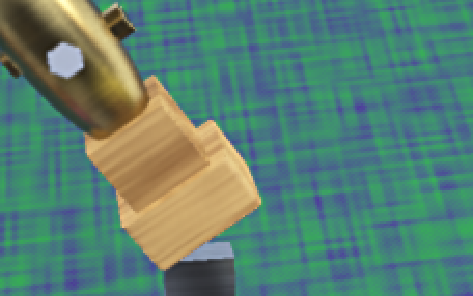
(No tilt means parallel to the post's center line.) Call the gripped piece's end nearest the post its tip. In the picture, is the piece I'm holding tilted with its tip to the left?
No
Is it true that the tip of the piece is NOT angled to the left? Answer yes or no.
yes
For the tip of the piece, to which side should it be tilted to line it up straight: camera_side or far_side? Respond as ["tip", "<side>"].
["tip", "camera_side"]
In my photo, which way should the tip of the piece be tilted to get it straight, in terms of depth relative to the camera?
Toward the camera
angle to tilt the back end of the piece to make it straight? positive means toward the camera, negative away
-13°
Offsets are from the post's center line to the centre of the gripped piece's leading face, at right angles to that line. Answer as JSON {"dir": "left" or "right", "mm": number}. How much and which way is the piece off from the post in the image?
{"dir": "right", "mm": 1.4}
